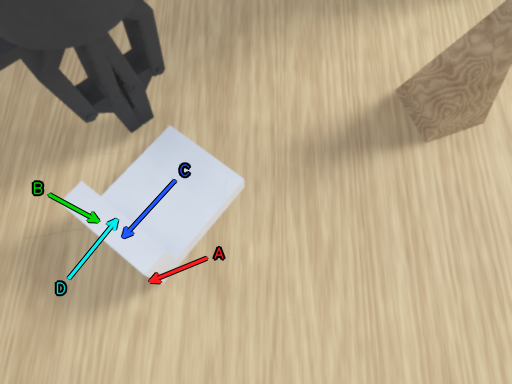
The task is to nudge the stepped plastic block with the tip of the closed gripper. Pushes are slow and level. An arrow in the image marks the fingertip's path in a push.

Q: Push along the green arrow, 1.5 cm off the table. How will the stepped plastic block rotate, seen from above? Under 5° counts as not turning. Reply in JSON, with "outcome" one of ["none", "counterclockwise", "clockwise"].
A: {"outcome": "counterclockwise"}
